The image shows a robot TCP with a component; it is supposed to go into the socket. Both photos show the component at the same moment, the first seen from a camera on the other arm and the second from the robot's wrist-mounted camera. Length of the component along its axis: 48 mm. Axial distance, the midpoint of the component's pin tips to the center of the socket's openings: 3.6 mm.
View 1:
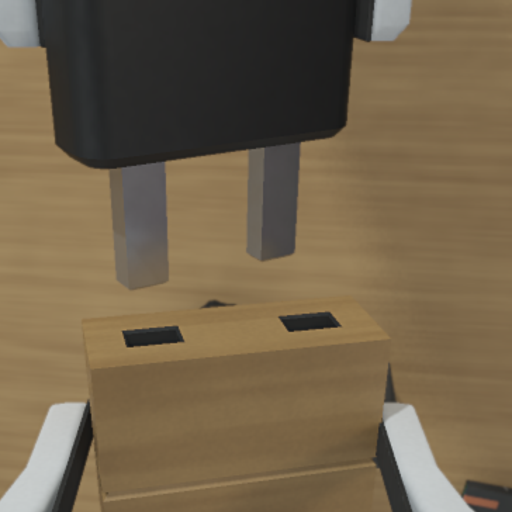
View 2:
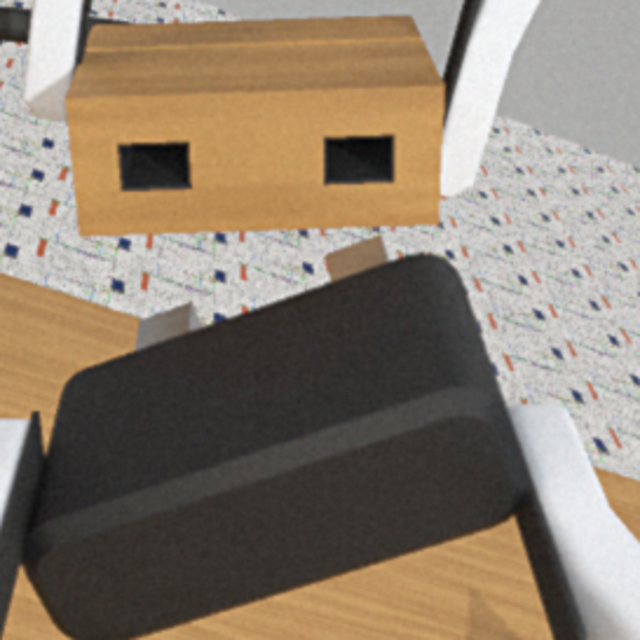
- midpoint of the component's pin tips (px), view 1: [209, 269]
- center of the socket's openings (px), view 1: [232, 328]
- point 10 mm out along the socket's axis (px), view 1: [233, 258]
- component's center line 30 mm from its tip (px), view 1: [208, 47]
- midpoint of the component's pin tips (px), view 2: [264, 291]
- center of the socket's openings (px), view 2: [256, 163]
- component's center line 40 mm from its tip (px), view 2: [270, 481]
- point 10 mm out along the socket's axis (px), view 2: [258, 195]
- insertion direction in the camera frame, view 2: [-0.01, -0.50, 0.86]
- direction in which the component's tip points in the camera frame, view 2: [-0.01, -0.50, 0.87]
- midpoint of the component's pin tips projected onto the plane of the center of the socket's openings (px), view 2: [264, 278]
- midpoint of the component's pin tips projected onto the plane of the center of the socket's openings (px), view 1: [209, 292]
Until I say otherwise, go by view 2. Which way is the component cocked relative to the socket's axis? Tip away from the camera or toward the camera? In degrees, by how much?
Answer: 0°
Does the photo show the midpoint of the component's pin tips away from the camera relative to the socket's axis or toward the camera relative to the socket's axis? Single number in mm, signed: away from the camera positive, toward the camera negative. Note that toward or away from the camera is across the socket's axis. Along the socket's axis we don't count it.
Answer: 13.5
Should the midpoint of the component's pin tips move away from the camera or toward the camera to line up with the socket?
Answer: toward
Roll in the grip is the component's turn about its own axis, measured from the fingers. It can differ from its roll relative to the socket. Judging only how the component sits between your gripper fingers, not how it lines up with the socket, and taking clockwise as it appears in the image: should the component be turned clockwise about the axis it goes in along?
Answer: Yes
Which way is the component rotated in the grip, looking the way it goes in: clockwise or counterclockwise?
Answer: counterclockwise
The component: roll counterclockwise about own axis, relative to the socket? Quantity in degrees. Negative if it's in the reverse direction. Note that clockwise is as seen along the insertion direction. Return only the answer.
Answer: 19
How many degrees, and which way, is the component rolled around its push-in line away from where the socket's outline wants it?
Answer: 19° counterclockwise.
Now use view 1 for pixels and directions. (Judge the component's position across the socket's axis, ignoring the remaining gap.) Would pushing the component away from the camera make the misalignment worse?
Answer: Yes
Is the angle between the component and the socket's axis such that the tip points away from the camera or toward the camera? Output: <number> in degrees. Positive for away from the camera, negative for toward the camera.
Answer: 0
